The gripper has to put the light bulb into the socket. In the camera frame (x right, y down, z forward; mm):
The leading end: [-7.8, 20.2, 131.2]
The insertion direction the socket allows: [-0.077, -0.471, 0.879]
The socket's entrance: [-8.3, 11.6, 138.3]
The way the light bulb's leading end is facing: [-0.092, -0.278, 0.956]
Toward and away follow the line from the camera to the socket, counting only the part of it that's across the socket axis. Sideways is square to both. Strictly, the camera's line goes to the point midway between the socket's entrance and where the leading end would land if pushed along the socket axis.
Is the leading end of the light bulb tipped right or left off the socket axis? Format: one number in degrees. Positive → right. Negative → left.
-1
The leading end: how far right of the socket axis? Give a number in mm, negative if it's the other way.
0
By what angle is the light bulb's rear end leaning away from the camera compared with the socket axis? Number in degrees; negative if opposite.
-12
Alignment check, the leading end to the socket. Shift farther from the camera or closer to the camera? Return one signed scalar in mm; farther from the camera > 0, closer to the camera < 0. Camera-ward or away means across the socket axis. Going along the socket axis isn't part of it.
-4
